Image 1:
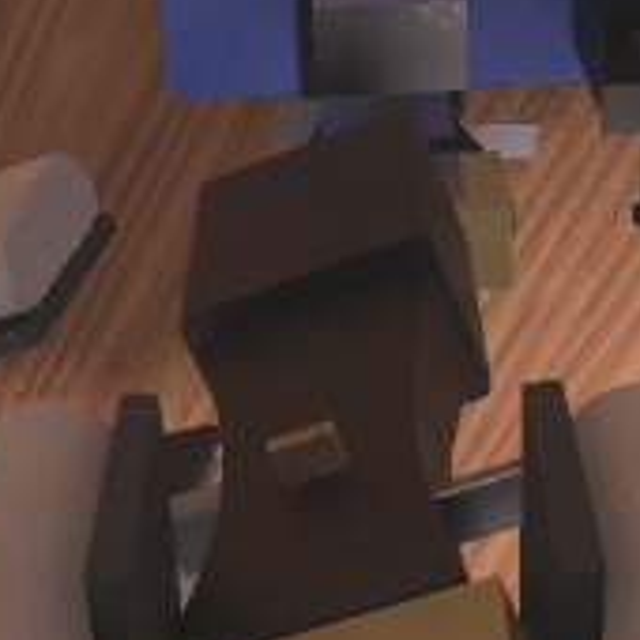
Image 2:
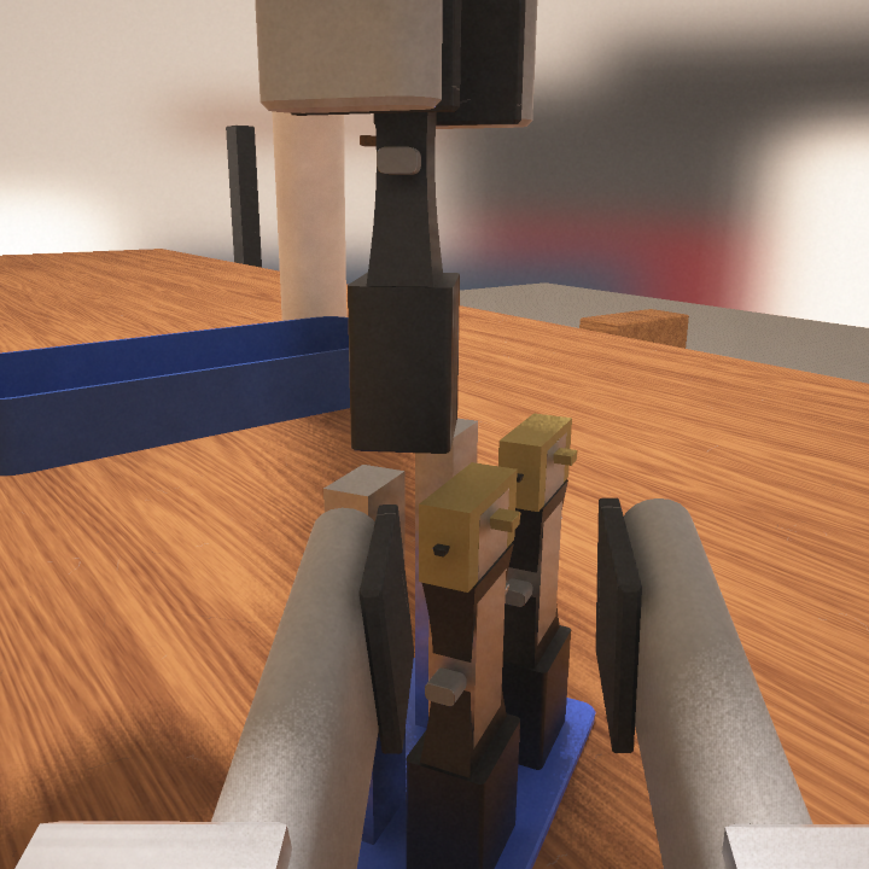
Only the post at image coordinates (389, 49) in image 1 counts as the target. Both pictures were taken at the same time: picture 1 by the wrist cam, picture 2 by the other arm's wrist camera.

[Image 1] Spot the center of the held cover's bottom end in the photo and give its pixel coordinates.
(334, 215)
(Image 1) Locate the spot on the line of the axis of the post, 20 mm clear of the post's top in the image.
(398, 140)
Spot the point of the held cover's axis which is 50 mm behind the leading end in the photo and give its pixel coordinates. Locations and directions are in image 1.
(337, 586)
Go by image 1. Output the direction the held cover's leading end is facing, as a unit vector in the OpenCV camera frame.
[0.06, -0.46, 0.89]
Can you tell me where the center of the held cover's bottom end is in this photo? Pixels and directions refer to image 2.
(407, 433)
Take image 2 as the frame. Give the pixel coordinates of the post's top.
(365, 479)
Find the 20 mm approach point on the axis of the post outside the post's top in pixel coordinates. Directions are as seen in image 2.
(363, 364)
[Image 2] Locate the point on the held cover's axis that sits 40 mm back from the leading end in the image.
(407, 162)
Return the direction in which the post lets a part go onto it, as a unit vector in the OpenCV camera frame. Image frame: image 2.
[-0.01, 0.96, 0.29]
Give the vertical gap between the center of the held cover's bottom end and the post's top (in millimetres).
11 mm
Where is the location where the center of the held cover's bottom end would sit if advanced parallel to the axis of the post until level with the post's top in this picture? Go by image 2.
(407, 500)
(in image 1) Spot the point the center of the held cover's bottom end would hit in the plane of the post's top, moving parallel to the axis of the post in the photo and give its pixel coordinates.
(333, 162)
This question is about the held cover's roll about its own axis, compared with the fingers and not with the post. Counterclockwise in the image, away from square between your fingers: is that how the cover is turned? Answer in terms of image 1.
Yes
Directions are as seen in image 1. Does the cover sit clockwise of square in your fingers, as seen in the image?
No
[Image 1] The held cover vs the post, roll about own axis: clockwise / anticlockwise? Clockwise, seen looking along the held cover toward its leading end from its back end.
Anticlockwise
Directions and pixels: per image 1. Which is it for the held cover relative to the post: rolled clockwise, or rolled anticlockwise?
Anticlockwise
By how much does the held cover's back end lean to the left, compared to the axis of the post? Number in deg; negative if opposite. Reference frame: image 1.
0
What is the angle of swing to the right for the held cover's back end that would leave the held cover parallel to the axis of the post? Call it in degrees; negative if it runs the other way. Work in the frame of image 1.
0
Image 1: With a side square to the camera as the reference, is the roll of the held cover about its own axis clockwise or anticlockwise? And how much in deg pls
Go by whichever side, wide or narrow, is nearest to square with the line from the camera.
Anticlockwise, 21°
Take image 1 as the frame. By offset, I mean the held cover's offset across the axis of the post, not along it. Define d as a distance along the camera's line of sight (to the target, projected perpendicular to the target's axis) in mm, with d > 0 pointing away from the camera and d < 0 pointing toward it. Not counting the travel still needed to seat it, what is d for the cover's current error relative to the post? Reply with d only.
11
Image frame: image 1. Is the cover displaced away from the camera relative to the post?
Yes
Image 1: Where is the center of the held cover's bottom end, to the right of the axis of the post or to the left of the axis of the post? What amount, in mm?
Left, 6 mm
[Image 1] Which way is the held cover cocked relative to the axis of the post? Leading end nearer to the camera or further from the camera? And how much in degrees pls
0°
